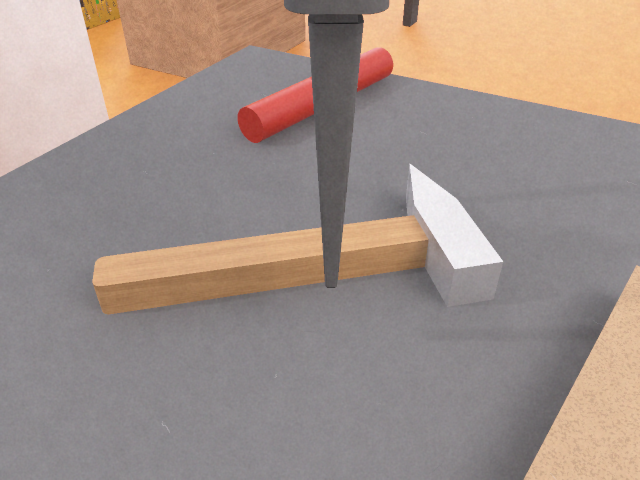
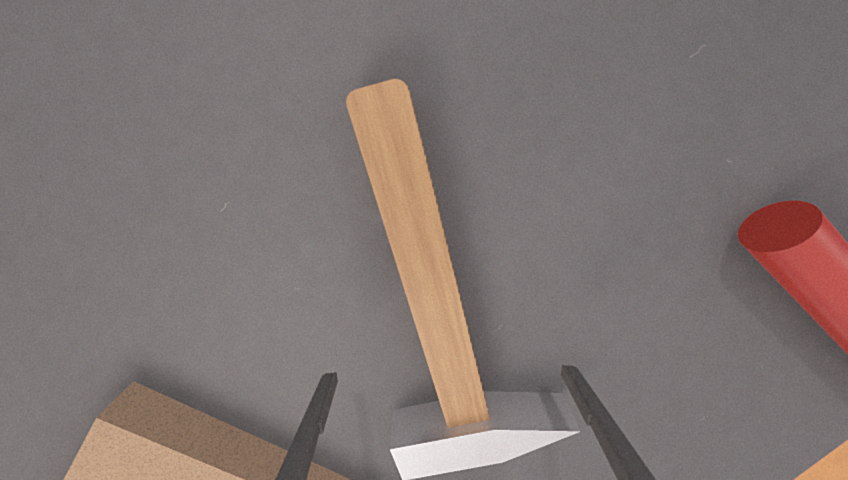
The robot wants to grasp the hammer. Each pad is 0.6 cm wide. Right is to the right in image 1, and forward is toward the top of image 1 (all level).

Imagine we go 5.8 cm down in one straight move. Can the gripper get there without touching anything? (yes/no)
no
